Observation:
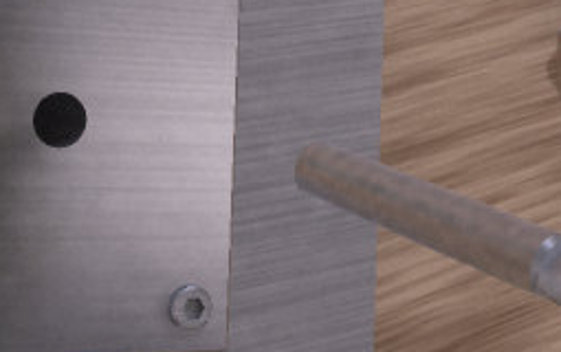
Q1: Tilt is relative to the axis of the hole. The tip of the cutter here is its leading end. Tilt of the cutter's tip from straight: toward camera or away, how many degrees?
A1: Toward, 14°
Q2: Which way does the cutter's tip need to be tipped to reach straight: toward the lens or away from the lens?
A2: Away from the lens, by 14°.
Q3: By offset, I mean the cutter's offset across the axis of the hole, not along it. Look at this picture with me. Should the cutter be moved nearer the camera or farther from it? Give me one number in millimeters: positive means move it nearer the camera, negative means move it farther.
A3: +11.2 mm
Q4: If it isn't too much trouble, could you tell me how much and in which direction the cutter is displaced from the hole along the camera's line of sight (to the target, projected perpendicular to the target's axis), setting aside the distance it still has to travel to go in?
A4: 11.2 mm away from the camera
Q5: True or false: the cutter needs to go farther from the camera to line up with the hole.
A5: False
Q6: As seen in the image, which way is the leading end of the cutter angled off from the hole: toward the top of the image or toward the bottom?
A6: top
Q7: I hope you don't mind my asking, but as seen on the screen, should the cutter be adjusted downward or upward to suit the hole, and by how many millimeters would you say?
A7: Upward, 1.8 mm
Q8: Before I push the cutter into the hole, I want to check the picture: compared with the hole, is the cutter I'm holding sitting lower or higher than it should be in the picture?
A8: lower
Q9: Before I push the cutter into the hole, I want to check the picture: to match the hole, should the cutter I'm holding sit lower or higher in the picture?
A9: higher
